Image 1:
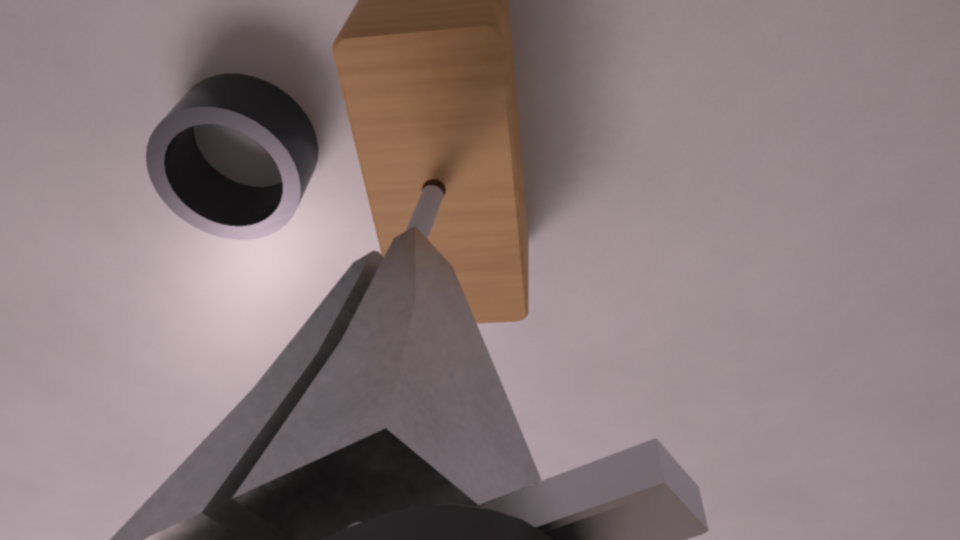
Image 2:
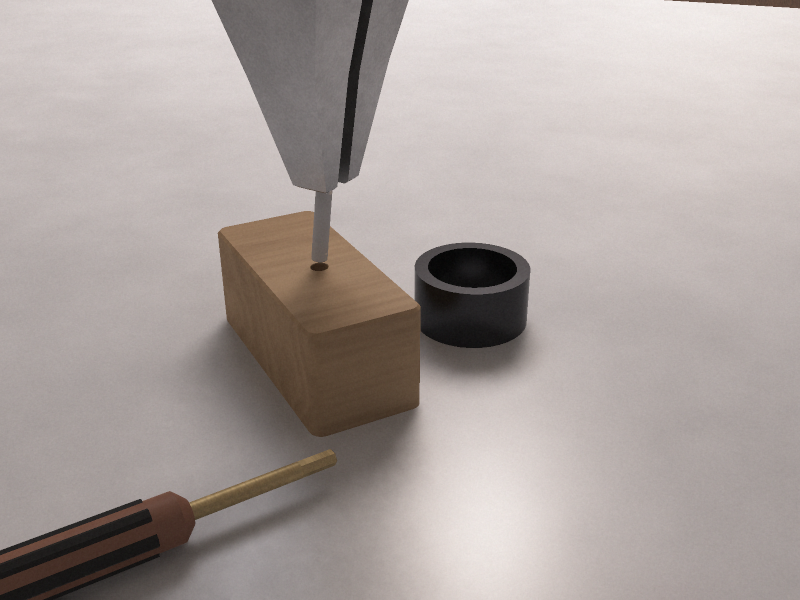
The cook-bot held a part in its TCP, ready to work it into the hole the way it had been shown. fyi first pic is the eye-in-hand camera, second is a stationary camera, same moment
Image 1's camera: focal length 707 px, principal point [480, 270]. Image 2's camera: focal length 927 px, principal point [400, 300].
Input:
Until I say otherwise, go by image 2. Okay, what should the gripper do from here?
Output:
Swing the part's back end 6.2° to the left and 5.5° nearer to the camera, pivoting on its tip. Move the part 1 mm further from the camera. Then slide it straight in.
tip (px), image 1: [433, 193]
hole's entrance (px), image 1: [434, 189]
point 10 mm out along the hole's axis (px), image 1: [429, 213]
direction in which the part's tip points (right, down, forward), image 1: [0.18, -0.65, 0.73]
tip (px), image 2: [319, 259]
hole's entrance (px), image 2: [319, 266]
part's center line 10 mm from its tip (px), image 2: [321, 228]
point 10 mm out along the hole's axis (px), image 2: [317, 236]
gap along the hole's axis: 3 mm
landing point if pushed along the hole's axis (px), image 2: [319, 267]
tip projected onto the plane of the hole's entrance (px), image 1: [434, 187]
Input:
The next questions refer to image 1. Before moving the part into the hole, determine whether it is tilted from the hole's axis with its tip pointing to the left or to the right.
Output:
right
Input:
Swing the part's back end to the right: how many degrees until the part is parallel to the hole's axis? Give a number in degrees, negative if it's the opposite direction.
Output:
+6.7
